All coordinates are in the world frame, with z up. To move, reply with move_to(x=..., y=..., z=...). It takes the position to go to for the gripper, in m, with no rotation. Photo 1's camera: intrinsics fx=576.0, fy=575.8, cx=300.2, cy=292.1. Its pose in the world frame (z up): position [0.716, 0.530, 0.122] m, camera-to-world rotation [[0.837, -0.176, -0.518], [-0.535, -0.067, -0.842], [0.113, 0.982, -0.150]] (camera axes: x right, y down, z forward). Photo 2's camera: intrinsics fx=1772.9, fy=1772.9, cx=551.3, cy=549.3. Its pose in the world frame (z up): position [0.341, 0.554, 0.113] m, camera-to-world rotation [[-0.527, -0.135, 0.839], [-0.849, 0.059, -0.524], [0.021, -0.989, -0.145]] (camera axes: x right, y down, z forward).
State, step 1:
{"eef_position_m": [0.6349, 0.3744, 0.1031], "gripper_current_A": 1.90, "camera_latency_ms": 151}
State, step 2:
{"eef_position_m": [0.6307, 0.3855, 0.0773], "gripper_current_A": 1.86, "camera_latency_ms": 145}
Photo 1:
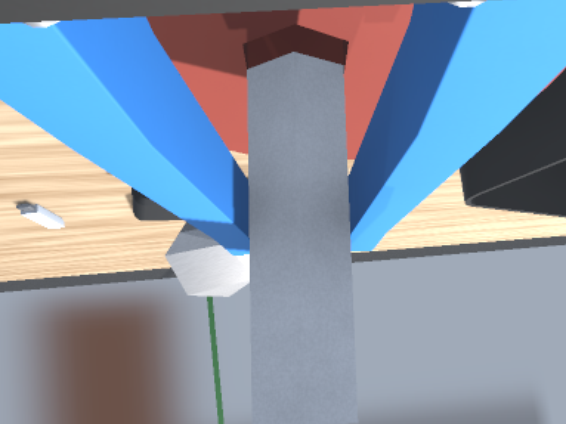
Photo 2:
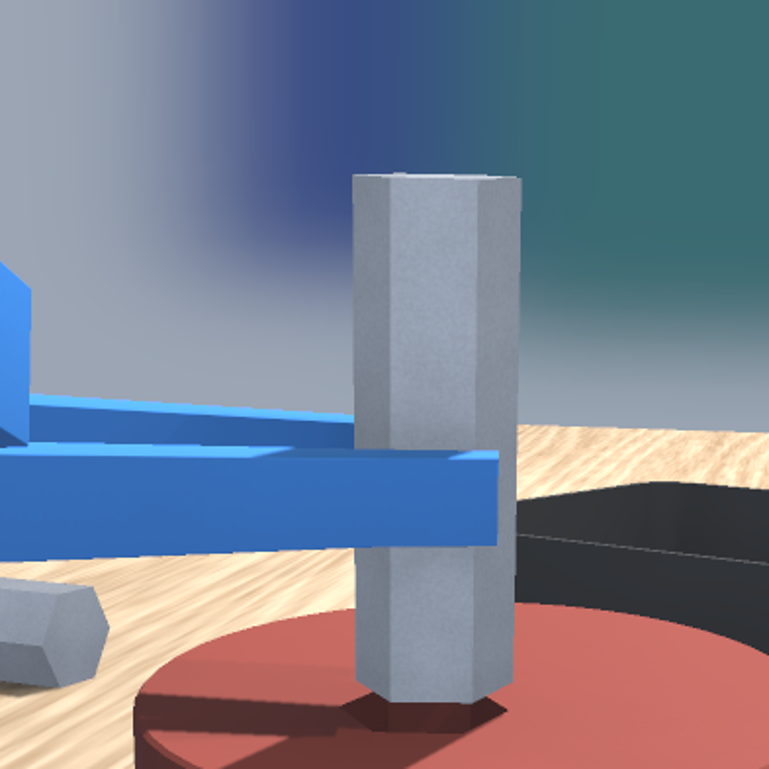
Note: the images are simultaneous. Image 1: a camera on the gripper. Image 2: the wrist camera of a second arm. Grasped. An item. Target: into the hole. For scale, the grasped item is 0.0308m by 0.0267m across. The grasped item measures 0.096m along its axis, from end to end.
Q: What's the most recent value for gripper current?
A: 1.86 A

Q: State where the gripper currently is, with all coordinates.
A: [0.6307, 0.3855, 0.0773]

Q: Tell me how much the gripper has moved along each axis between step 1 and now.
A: [-0.0042, 0.0111, -0.0258]

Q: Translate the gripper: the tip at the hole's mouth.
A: move_to(x=0.6323, y=0.3869, z=0.0716)

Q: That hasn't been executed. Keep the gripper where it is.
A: move_to(x=0.6307, y=0.3855, z=0.0773)
